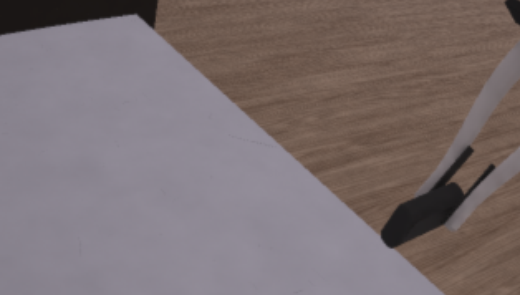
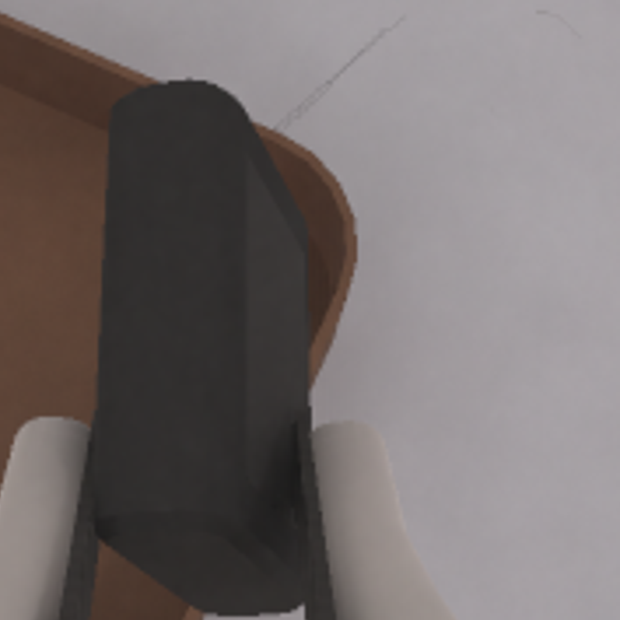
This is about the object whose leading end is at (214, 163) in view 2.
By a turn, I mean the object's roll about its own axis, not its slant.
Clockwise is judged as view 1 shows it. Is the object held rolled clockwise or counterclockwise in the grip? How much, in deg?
17° clockwise
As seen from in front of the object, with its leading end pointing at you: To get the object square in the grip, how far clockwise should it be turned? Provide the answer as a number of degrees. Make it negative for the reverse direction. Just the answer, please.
-17
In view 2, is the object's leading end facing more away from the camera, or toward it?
Away
